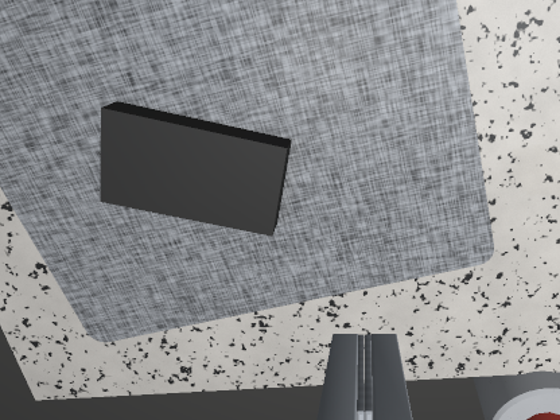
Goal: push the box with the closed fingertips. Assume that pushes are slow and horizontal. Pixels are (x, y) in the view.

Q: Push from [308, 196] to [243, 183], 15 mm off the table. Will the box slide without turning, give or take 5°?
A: Yes
